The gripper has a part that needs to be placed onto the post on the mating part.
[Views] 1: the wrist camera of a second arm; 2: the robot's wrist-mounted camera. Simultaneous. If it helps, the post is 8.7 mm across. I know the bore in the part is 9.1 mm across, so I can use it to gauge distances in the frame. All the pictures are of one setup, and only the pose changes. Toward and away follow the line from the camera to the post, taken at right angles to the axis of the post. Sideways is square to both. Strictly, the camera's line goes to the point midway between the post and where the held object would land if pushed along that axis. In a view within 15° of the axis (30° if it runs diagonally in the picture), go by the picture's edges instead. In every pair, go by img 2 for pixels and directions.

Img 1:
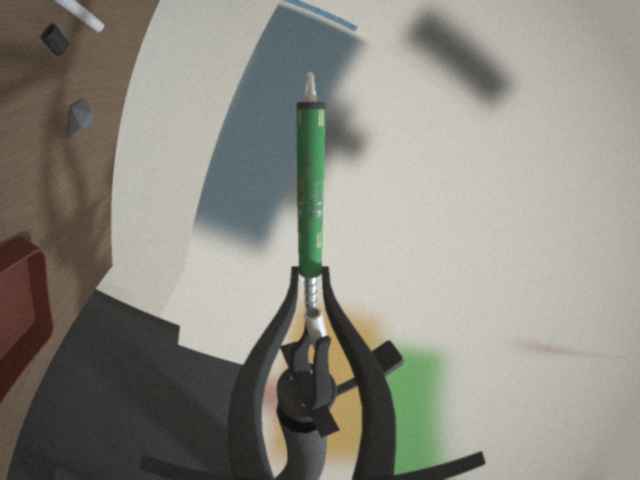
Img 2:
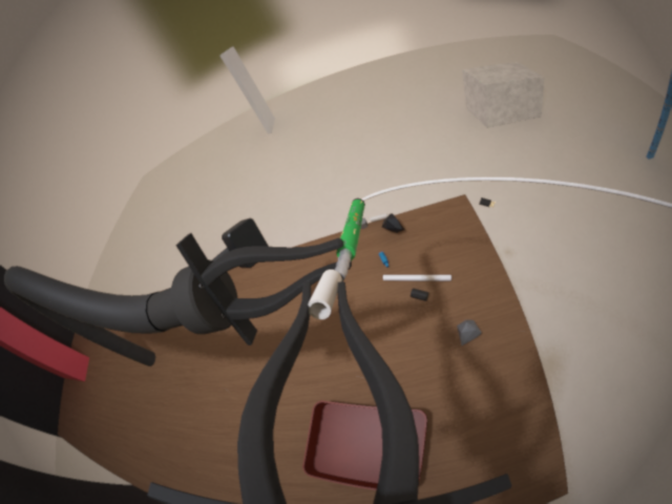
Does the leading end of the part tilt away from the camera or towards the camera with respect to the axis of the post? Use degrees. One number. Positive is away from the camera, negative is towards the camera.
10
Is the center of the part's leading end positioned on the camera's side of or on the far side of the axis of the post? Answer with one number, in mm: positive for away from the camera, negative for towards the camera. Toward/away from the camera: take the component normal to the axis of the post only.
1.4
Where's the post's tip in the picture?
(339, 277)

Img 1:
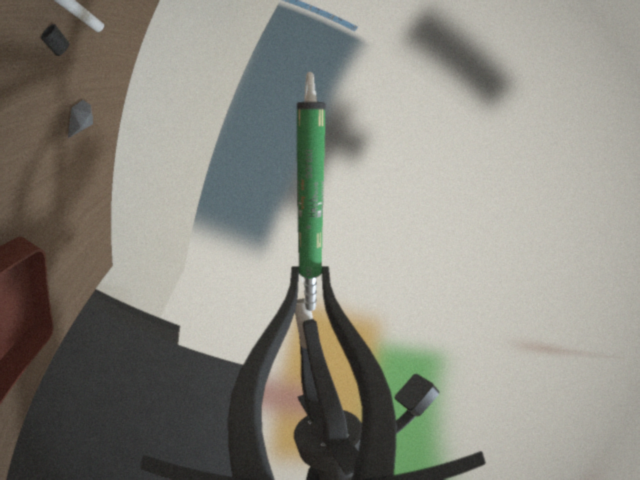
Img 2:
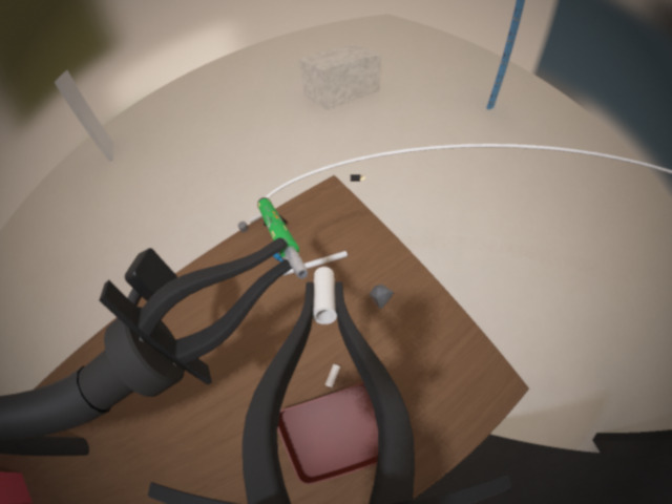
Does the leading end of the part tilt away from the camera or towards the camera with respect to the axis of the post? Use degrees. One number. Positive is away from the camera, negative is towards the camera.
10
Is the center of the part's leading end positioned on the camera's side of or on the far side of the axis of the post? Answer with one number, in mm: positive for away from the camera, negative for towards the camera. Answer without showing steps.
6.9
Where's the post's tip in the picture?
(302, 274)

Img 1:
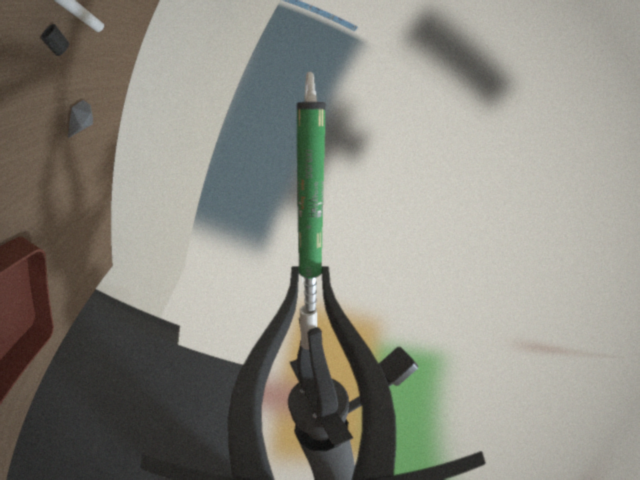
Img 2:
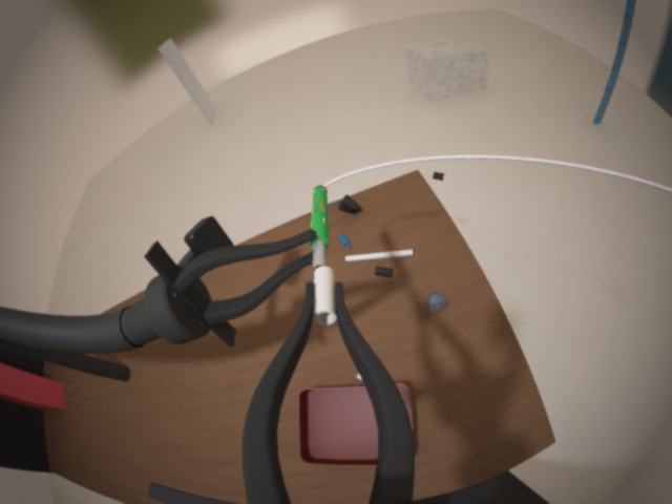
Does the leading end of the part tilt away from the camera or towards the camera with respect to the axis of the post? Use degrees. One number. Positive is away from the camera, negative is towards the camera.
0
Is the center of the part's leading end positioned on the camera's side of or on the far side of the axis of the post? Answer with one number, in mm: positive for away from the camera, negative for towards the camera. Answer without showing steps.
0.3
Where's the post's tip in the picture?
(319, 268)
